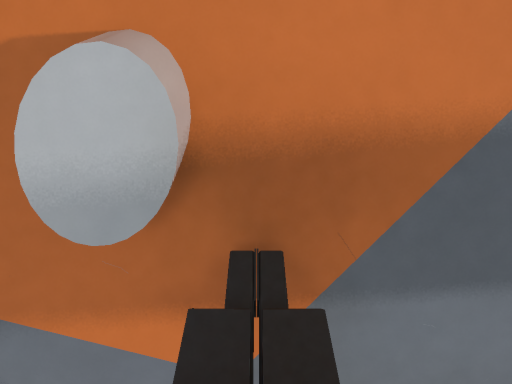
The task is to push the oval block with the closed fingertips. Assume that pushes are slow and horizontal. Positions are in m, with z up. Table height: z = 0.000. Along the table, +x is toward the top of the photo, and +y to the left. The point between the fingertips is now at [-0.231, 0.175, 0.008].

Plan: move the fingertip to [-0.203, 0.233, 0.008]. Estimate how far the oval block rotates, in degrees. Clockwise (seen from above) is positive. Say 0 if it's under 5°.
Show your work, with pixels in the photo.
The push goes from [256, 256] to [102, 204].
In the photo, it goes mostly left.
The center of mass is at [109, 149].
The push's line passes below the center of mass.
Pushing left, below the center of mass, turns it clockwise.
Answer: 29
